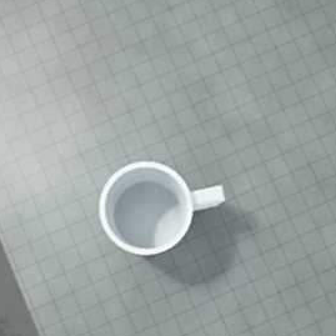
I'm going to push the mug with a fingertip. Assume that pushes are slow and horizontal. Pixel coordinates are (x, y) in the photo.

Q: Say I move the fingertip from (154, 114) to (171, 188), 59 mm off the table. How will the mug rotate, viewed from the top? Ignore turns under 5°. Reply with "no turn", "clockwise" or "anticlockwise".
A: clockwise
